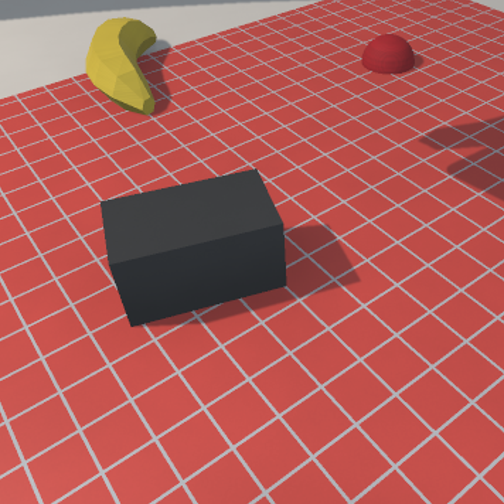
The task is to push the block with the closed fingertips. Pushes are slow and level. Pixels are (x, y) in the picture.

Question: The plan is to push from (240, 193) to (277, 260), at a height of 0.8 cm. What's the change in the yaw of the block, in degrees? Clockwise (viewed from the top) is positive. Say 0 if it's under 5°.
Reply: 45

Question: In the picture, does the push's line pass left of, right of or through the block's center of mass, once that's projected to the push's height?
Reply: Right of it

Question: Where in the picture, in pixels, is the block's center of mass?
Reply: (196, 245)

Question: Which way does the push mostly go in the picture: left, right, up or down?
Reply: down
